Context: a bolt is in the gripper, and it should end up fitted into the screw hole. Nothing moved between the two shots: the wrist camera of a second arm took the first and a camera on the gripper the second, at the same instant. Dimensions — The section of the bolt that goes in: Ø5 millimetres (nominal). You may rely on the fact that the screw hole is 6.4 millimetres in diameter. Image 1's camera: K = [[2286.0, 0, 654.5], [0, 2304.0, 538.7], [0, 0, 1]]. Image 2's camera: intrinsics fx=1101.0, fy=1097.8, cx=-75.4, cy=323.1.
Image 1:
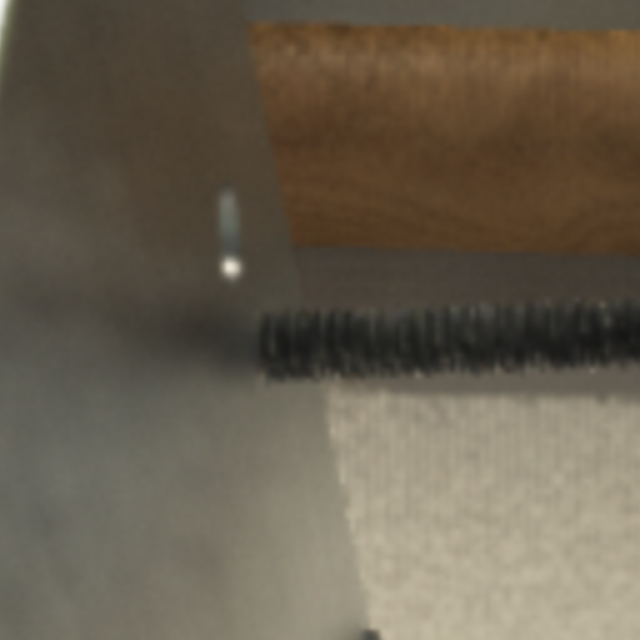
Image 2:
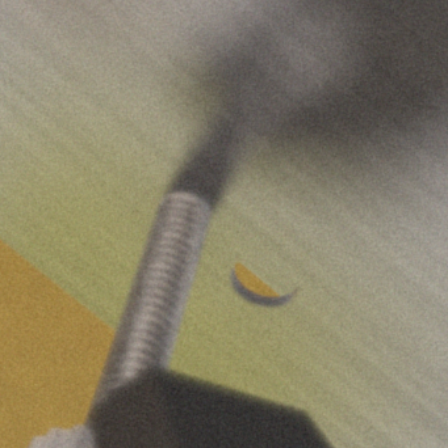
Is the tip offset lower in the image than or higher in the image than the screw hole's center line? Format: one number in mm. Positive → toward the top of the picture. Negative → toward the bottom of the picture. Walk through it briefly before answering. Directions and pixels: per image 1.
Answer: Tip at [260, 347], screw hole at [230, 231]
Gap along the axis ≈ 0.3 mm
Pushed straight in, it lands at [255, 348]
Its miss has a component of 117.6 px toward the bottom of the picture
Scale that way ≈ 15.5 px/mm
Offset = 117.6 / 15.5 = 7.6 mm
Answer: -7.6
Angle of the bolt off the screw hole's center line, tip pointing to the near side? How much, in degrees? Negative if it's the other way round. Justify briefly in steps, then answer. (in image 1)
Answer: If it were straight, the bolt would be seen about 81° from end-on
It's seen about 76° from end-on
Its back end leans 81 - 76 = 5° to the near side, so its tip points to the far side
Answer: -5
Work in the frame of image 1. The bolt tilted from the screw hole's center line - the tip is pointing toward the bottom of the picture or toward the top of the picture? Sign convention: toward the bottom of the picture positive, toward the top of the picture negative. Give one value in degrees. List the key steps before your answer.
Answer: Tip at [260, 347]
20 mm back along its center line: [555, 336]
If it were straight, that would be at [557, 337]
The difference has a component of 1.7 px toward the top of the picture
At about 15.12 px/mm, that's 1.7 / 15.12 = 0.1 mm
Its back end leans asin(0.1 / 20) = 0° that way
Answer: 0
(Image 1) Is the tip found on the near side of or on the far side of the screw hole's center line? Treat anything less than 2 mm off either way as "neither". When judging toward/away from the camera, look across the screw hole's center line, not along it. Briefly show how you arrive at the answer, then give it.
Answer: Image 1: tip at [260, 347], screw hole at [230, 231]
Image 2: tip at [184, 211], screw hole at [264, 281]
Let g be the gap along the axis, d the offset away from image 1's camera, and s the offset downward in image 1
s ≈ 7.6 mm
In image 1 it looks 1.5 mm out along the axis: 0.98 g + 0.17 d = 1.5
In image 2 it looks -8.8 mm across the axis (right is positive): -0.97 d - 0.23 s = -8.8
Solving: g = 0.3 mm, d = 7.3 mm
Answer: Far side
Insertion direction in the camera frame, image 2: [0.41, -0.66, 0.63]
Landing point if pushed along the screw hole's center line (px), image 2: [185, 209]
